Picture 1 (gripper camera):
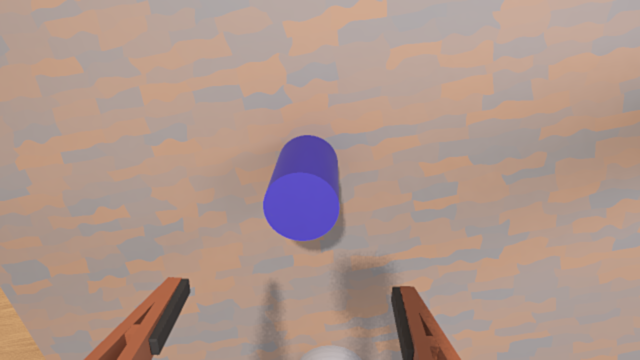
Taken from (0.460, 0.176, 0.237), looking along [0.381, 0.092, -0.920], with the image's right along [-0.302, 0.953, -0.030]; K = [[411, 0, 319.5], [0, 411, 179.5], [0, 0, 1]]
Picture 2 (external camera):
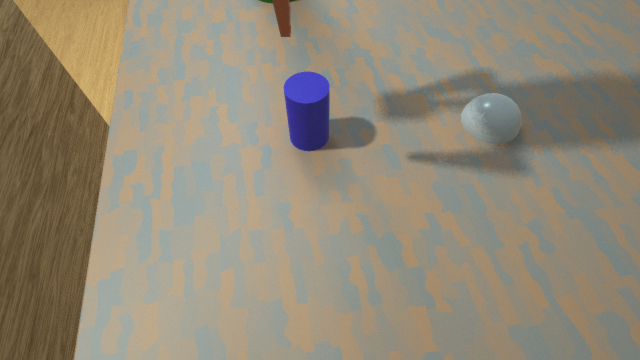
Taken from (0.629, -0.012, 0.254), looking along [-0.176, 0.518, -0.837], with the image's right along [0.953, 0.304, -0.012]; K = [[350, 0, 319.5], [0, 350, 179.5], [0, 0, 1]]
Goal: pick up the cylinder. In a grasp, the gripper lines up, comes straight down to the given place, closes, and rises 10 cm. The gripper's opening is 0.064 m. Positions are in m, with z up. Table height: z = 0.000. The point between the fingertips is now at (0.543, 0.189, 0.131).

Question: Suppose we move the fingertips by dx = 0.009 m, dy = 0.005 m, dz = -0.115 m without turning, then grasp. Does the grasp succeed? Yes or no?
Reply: Yes
